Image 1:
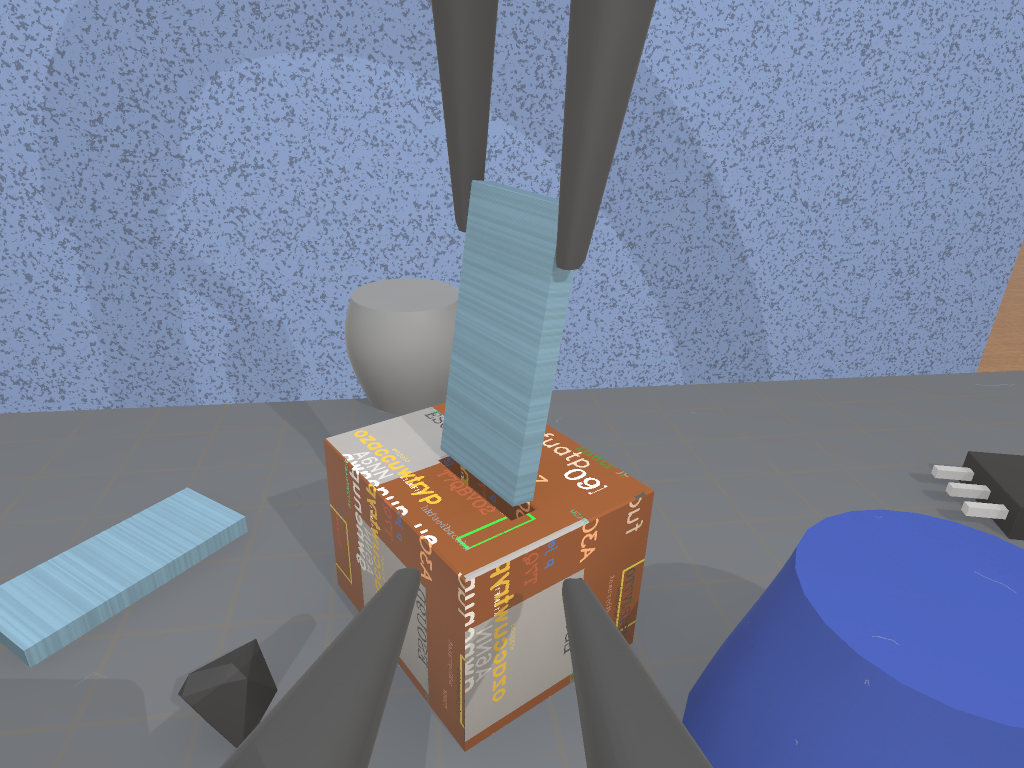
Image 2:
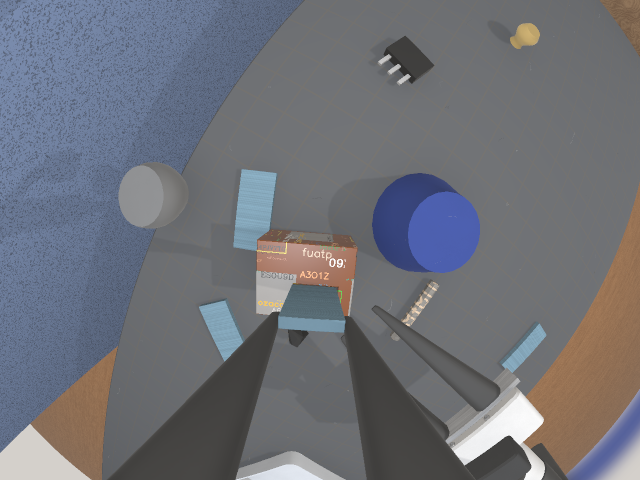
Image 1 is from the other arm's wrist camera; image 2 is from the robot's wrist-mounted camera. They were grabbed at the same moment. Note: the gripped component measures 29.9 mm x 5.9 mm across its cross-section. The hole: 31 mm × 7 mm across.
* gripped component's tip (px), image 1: (483, 474)
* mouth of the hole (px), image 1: (484, 482)
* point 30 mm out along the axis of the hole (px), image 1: (485, 368)
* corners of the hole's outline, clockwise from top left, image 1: (437, 458), (460, 450), (536, 508), (511, 519)
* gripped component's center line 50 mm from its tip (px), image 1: (513, 271)
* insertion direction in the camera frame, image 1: [-0.03, 0.90, 0.43]
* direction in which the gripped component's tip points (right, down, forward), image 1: [-0.14, 0.92, 0.36]
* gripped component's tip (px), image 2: (313, 290)
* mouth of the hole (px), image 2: (315, 290)
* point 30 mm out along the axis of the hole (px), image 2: (313, 308)
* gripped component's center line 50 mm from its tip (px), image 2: (312, 313)
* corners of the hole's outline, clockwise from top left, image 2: (292, 283), (338, 287), (337, 296), (292, 293)
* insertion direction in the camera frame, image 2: [0.02, -0.18, 0.98]
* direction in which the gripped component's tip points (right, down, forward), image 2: [-0.01, -0.05, 1.00]
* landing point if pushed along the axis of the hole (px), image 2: (313, 289)
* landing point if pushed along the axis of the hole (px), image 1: (483, 479)
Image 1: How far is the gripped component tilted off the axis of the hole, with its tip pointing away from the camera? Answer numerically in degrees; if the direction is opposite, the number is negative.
-4
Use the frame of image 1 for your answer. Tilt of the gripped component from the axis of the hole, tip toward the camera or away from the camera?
toward
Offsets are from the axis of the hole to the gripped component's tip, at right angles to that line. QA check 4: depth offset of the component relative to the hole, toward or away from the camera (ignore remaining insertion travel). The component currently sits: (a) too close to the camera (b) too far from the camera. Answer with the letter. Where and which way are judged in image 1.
b
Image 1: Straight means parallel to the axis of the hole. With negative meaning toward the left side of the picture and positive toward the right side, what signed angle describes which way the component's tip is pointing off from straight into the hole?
-7°
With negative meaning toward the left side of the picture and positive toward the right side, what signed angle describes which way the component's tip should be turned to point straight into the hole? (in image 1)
+7°
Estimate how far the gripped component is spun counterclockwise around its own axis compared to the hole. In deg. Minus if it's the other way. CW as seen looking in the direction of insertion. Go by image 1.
1
